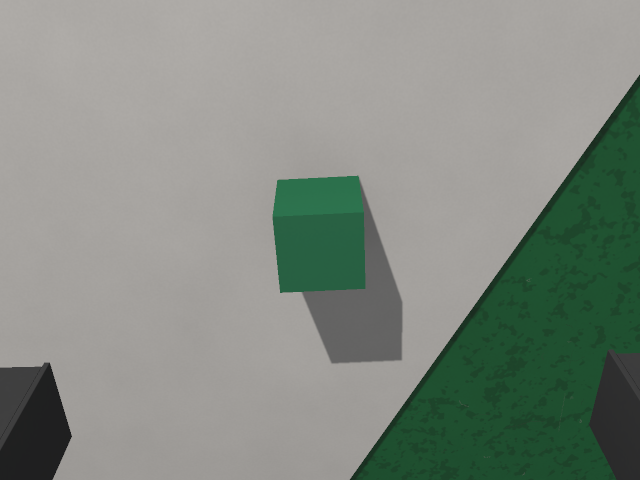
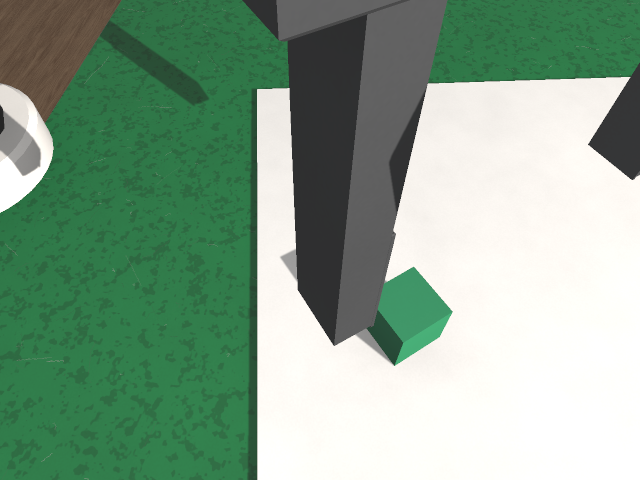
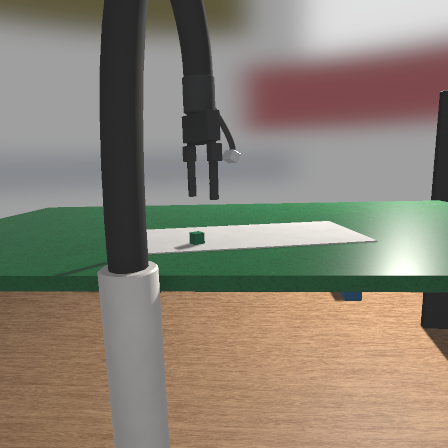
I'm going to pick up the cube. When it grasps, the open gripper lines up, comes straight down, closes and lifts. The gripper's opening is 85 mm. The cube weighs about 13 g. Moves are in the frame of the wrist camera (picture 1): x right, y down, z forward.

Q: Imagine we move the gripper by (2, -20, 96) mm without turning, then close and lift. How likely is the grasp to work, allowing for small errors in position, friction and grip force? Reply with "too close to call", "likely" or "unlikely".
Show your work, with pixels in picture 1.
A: Open fingertips: (193, 257) and (466, 251)
Their height above the table: 5 mm
Way in: clear.
The fingers overlap it by 19 mm from their tips.
Width at the pads: 24 mm
Once gripped, the pads press on it head-on.
Weight: about 13 g
Center of mass: (320, 232), 10 mm horizontally from the middle of where it's gripped
The pads can hold that.
Answer: likely
